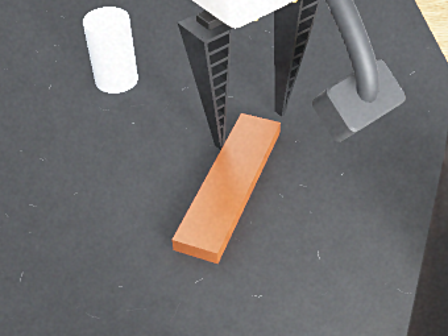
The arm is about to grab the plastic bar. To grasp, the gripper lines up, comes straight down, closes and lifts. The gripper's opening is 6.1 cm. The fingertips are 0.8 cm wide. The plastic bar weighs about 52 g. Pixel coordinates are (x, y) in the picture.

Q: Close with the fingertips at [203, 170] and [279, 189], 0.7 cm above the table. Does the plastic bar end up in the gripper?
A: Yes
